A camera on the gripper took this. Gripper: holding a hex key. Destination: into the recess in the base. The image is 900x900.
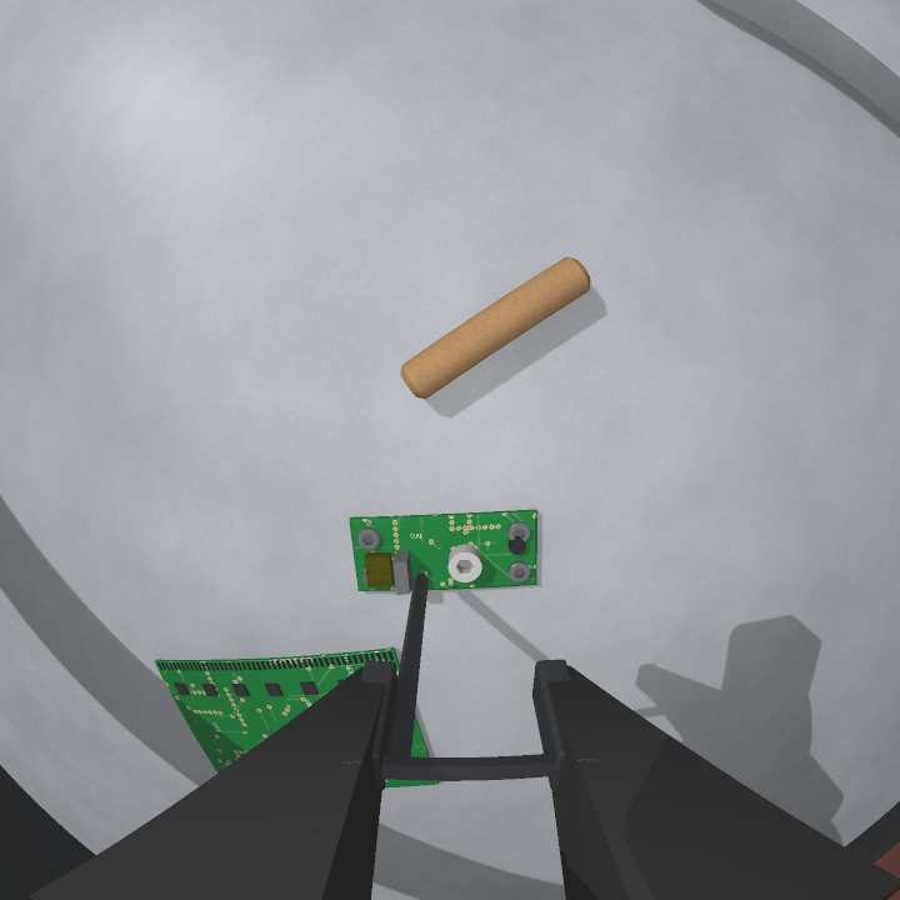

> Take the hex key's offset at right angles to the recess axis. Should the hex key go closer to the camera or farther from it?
Closer
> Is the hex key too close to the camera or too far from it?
Too far
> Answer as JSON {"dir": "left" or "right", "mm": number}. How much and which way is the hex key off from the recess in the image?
{"dir": "left", "mm": 11}
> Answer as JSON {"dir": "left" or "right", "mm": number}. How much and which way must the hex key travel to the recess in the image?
{"dir": "right", "mm": 11}
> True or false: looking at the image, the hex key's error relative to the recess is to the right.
False
